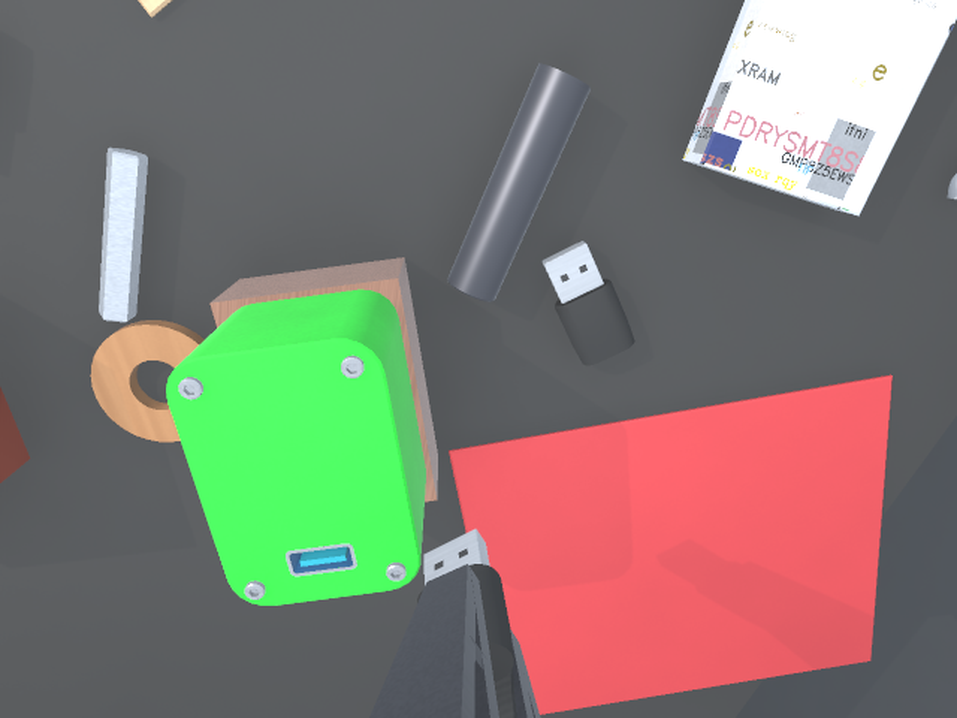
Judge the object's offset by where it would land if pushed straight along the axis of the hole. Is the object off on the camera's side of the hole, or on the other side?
the camera's side
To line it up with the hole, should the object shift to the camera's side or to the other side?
the other side
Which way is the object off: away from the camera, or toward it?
toward
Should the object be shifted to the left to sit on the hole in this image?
Yes
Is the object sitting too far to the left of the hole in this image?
No
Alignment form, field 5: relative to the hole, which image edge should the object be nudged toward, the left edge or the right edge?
Left edge
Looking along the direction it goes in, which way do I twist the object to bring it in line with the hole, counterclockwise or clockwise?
Twist it 21° clockwise.
